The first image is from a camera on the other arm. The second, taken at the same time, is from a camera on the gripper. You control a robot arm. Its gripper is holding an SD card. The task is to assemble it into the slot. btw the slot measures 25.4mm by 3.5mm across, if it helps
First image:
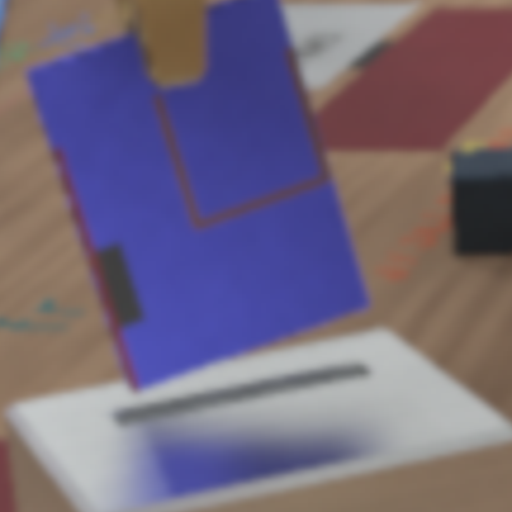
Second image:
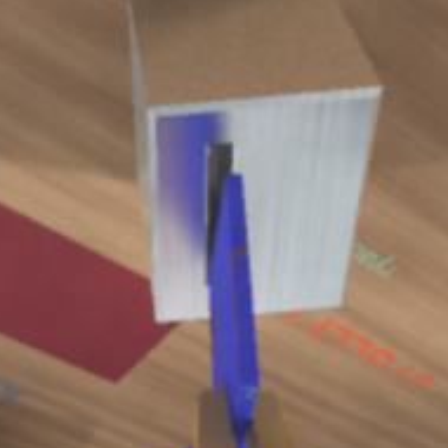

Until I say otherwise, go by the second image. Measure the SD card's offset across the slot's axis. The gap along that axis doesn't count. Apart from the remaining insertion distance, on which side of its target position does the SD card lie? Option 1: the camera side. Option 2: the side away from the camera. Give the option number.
1

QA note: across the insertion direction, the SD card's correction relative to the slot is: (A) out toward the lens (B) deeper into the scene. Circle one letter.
B

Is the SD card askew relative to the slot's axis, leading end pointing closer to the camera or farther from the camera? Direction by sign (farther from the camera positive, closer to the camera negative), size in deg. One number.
-9

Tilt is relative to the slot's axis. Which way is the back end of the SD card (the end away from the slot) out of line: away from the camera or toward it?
Away from the camera

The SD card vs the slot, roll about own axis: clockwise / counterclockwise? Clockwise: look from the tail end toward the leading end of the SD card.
Clockwise

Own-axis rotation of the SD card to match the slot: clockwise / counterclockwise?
Counterclockwise

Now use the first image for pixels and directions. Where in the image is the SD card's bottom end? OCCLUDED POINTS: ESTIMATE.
(250,348)

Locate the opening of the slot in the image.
(243,392)

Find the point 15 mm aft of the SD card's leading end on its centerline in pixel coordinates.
(204,200)

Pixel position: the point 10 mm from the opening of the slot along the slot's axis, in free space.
(234,292)

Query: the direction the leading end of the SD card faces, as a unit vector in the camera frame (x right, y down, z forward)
[0.30, 0.91, 0.27]

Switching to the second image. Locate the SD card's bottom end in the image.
(223,232)

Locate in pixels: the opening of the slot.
(219,219)

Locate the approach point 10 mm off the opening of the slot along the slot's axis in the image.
(229,264)

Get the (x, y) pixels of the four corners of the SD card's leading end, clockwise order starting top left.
(226,172), (242,172), (221,283), (207,283)

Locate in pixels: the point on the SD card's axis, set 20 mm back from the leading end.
(231,352)

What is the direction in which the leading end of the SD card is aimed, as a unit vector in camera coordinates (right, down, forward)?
[0.03, -0.83, 0.55]

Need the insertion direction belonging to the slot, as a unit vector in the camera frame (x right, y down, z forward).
[-0.06, -0.71, 0.70]

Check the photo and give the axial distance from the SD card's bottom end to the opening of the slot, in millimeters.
4

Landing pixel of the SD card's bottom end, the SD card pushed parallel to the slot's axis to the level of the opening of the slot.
(219,213)

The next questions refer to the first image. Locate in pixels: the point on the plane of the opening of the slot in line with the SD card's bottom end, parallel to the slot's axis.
(253,390)

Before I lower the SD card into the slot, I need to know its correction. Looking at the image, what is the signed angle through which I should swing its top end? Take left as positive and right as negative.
-11°

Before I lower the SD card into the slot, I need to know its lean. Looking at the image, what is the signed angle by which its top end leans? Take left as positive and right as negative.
11°
